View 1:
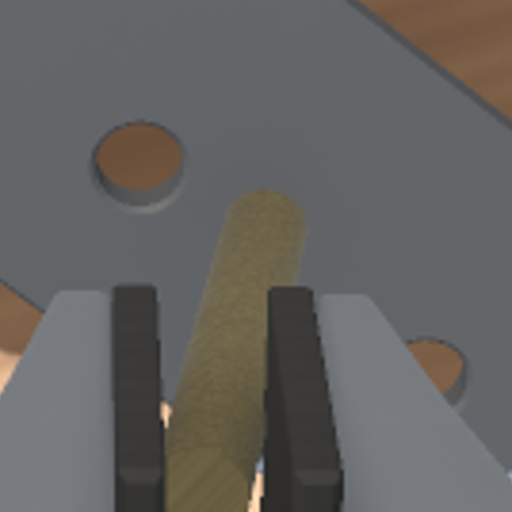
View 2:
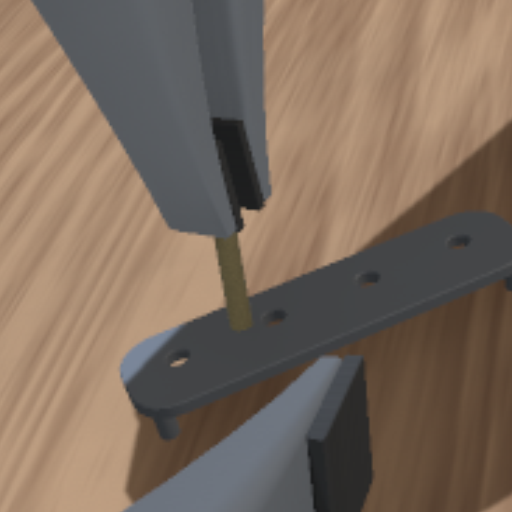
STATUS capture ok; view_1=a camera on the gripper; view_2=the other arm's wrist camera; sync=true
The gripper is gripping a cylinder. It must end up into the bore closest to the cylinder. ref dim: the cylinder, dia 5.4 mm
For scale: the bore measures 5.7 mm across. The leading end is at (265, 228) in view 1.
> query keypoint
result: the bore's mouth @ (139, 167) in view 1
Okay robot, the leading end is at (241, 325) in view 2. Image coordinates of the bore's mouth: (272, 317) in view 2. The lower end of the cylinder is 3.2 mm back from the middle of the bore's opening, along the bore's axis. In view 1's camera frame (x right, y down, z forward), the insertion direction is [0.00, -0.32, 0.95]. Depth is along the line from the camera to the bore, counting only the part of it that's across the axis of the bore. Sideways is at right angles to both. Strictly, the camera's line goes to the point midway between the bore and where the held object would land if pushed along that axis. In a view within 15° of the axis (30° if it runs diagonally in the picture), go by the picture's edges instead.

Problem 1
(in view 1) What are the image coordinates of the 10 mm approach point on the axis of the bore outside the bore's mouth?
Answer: (142, 229)
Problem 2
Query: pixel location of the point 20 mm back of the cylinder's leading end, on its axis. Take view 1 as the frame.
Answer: (232, 361)
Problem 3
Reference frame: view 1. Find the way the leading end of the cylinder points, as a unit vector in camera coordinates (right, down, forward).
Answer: [0.15, -0.31, 0.94]
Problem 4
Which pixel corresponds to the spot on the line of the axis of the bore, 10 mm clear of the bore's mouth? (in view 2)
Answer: (262, 282)
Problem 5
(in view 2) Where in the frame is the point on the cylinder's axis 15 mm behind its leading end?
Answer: (231, 266)
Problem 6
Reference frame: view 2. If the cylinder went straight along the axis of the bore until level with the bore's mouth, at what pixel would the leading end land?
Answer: (245, 336)
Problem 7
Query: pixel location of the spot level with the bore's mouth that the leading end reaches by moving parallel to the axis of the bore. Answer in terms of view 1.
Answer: (262, 208)
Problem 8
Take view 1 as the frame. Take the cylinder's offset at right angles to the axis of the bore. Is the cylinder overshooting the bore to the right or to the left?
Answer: right
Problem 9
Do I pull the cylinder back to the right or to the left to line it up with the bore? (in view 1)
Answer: left
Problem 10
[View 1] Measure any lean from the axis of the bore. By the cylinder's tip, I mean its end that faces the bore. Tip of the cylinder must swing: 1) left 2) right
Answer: 1
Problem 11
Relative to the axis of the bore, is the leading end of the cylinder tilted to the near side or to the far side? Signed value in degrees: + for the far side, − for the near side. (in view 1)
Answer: 1.5
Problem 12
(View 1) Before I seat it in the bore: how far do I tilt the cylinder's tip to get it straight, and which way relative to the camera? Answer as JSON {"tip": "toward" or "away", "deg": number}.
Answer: {"tip": "toward", "deg": 1.5}
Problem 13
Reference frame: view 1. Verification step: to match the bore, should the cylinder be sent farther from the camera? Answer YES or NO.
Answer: NO
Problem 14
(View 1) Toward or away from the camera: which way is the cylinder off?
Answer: Away from the camera
